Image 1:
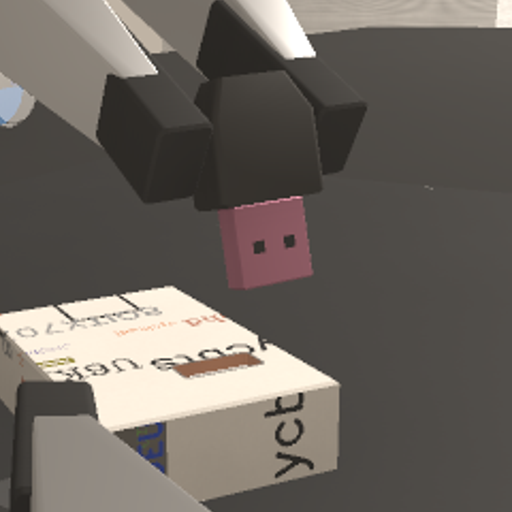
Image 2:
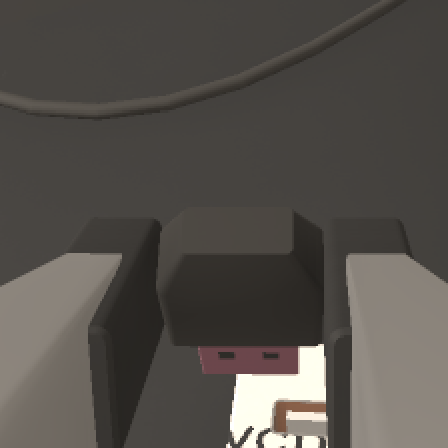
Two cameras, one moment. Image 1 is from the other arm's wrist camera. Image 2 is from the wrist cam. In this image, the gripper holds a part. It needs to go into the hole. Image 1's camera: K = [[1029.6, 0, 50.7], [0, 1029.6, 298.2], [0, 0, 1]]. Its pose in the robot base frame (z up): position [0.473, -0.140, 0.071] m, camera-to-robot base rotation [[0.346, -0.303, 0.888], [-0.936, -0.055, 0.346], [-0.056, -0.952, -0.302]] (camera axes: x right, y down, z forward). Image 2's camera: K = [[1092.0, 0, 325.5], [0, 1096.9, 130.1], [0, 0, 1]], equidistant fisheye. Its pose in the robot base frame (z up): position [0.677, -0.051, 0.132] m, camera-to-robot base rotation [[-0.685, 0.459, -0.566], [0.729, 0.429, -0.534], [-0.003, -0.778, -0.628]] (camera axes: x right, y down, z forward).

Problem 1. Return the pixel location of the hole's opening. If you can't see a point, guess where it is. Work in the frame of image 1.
[217, 364]

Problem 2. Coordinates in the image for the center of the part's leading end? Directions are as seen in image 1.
[271, 282]

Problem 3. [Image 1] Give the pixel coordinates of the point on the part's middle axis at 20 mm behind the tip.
[251, 147]

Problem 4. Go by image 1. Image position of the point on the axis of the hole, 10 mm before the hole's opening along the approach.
[216, 301]

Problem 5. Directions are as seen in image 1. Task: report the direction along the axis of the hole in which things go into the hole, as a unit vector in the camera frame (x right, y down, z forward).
[0.06, 0.95, 0.30]

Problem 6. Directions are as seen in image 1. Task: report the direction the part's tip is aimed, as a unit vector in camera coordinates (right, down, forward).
[0.16, 0.98, 0.09]

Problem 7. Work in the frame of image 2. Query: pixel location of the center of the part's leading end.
[251, 358]

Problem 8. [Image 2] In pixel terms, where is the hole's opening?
[321, 418]

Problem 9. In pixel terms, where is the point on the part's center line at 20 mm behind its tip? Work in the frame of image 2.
[242, 280]

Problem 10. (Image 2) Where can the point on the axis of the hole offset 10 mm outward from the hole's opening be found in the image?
[321, 371]

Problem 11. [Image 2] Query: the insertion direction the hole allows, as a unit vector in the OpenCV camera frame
[0.00, 0.78, 0.63]

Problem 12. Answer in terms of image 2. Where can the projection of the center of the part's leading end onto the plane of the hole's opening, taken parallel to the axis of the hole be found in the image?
[256, 413]

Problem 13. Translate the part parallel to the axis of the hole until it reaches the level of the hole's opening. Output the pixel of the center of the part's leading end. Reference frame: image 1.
[270, 355]

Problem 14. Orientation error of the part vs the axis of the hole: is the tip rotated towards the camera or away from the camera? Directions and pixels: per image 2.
away

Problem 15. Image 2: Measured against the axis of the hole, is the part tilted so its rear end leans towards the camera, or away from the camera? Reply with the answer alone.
towards

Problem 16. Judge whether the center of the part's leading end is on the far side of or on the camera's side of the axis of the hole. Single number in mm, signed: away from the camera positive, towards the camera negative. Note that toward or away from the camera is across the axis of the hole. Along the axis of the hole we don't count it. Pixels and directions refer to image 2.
1.4

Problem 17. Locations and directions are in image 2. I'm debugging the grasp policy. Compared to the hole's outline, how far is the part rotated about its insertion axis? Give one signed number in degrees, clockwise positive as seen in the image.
-4°

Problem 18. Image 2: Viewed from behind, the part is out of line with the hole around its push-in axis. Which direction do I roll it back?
Clockwise

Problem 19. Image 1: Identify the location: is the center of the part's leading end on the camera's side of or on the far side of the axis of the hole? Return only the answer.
far side

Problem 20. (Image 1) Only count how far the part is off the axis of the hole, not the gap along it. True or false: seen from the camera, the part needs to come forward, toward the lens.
True
